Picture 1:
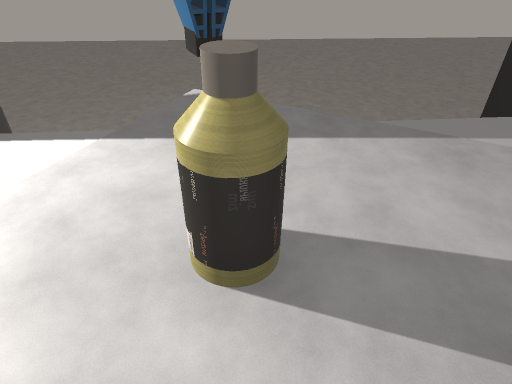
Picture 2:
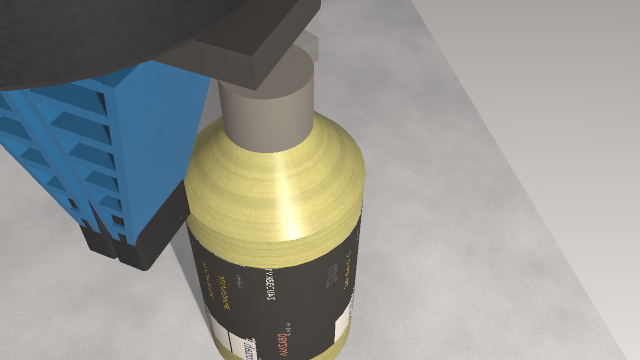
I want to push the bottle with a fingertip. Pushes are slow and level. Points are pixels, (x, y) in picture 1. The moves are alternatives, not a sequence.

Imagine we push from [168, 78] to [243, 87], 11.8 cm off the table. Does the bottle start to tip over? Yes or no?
Yes

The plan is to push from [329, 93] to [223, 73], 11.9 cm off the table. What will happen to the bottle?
It starts to tip over.
